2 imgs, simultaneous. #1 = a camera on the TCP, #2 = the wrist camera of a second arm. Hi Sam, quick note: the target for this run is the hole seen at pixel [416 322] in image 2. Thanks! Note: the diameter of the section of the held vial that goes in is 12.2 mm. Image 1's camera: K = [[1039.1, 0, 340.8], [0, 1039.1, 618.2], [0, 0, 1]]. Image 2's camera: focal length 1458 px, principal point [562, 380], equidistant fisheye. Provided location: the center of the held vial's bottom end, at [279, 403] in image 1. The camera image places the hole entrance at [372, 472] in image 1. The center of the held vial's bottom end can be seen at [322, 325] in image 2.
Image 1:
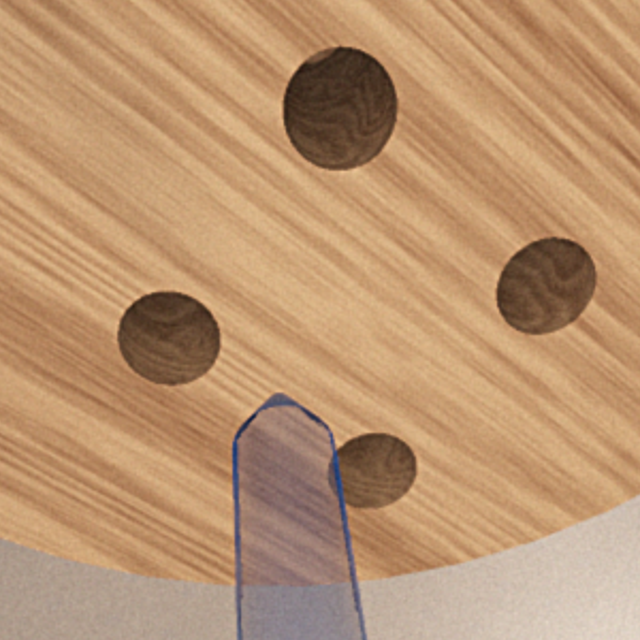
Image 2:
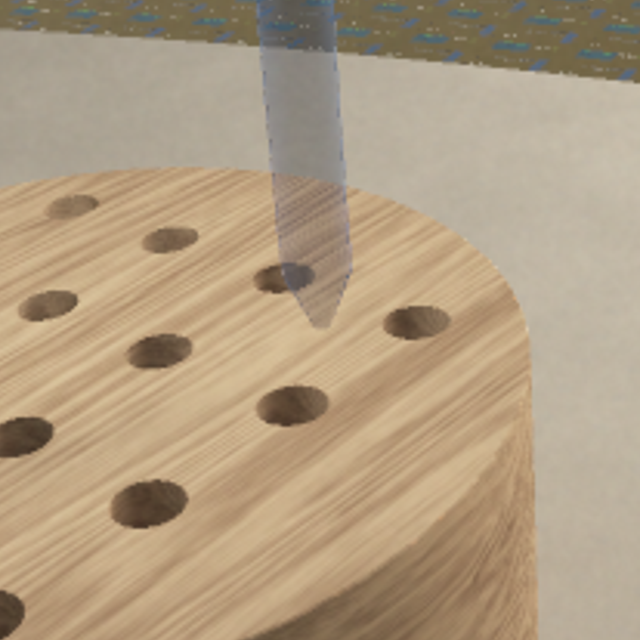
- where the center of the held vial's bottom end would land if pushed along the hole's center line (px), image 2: [326, 363]
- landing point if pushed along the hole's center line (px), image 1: [275, 372]
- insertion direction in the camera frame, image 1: [-0.11, -0.66, 0.74]
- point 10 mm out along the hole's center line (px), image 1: [382, 513]
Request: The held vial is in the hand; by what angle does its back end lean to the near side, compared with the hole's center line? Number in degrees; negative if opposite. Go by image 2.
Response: 1
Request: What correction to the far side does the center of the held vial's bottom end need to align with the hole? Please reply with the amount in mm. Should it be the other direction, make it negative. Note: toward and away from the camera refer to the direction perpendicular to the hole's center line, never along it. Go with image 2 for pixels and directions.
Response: 12.2
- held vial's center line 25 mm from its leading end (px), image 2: [310, 196]
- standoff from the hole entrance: 7.9 mm
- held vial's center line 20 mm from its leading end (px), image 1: [288, 496]
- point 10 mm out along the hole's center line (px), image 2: [412, 274]
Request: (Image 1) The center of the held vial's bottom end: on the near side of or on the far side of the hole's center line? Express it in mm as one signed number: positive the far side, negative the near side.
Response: -18.1
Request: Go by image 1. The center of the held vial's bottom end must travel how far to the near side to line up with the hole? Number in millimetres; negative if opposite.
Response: -18.1
